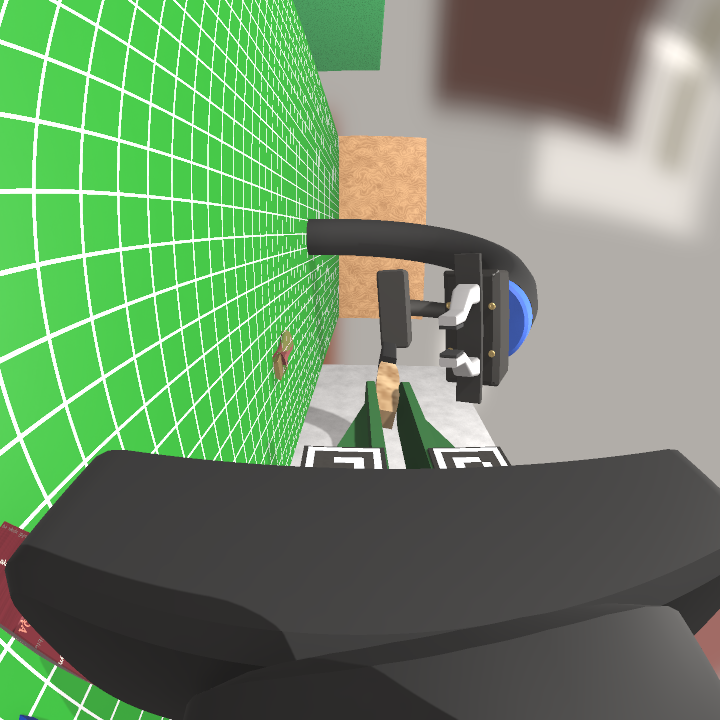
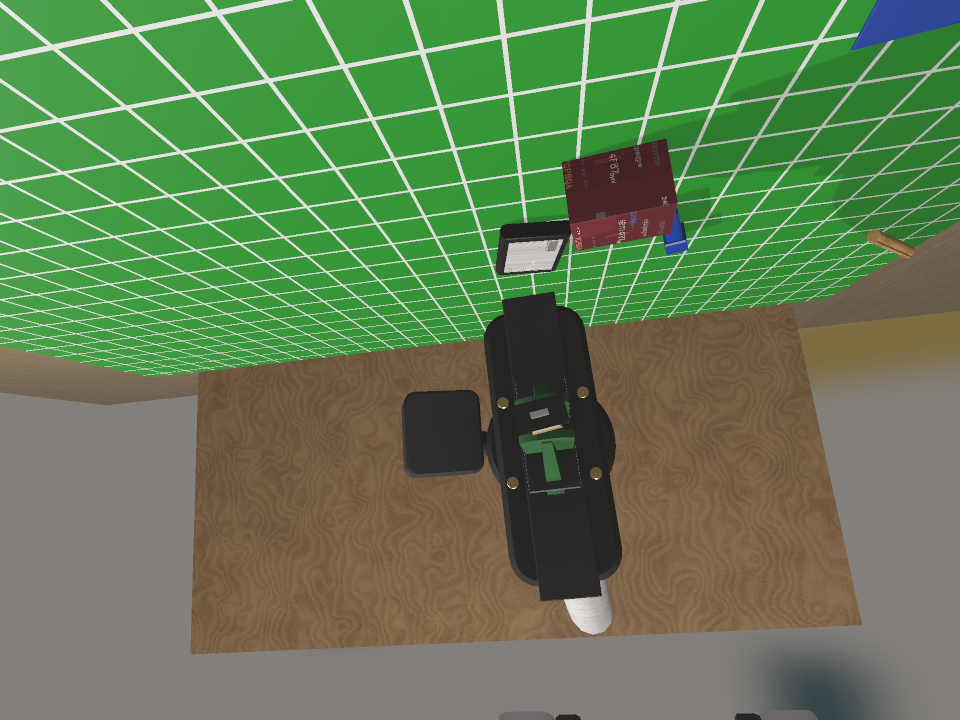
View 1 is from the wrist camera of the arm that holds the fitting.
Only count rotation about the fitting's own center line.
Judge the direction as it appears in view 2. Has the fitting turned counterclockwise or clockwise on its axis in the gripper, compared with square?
counterclockwise

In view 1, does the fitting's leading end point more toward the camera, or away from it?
away

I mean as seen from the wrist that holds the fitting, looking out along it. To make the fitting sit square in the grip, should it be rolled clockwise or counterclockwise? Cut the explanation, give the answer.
counterclockwise

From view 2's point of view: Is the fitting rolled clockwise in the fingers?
no
